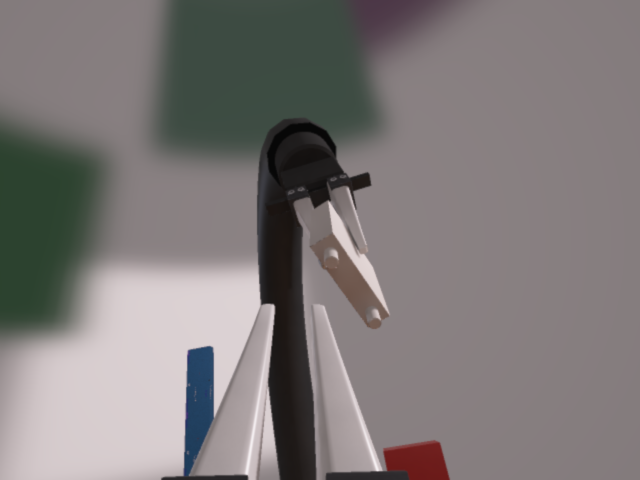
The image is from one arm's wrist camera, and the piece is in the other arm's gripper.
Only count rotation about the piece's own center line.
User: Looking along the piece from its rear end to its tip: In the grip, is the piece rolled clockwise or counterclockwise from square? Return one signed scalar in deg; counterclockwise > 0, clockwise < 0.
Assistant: -18
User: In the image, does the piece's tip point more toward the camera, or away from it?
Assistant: toward
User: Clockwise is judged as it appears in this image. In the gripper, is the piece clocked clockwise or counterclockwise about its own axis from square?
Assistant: counterclockwise
